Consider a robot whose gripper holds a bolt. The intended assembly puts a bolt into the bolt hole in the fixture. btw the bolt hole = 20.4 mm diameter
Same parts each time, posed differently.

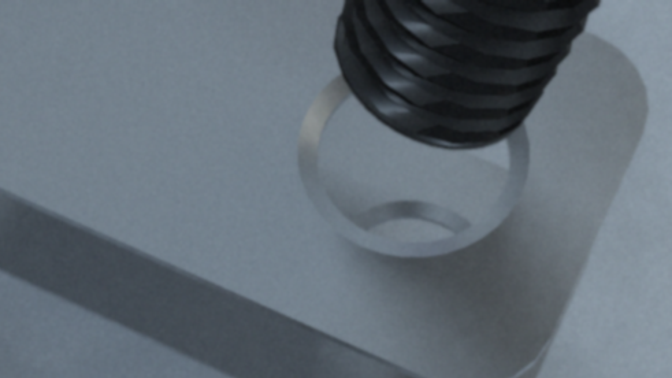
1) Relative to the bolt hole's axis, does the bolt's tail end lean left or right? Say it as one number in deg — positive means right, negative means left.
16
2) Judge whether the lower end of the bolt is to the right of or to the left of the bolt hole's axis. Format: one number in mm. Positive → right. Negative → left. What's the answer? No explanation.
1.7
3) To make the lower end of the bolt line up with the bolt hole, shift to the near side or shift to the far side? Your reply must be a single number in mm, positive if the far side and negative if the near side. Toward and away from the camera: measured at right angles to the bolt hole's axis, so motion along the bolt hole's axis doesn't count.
-0.7
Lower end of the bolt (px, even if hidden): (435, 68)
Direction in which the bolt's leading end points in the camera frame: [-0.28, 0.41, 0.87]

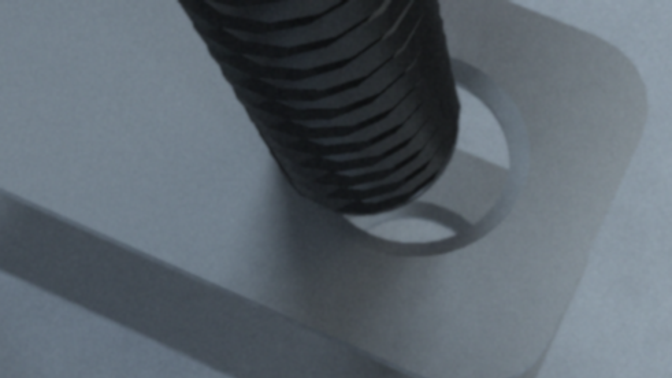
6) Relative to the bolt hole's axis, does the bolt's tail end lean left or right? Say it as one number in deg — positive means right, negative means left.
-10
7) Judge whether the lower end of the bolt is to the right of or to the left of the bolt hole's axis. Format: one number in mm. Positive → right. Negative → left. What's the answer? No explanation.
-4.8
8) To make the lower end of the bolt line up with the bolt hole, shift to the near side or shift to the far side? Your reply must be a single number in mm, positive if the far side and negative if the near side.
-1.2
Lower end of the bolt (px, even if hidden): (367, 131)
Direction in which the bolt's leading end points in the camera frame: [0.16, 0.24, 0.96]
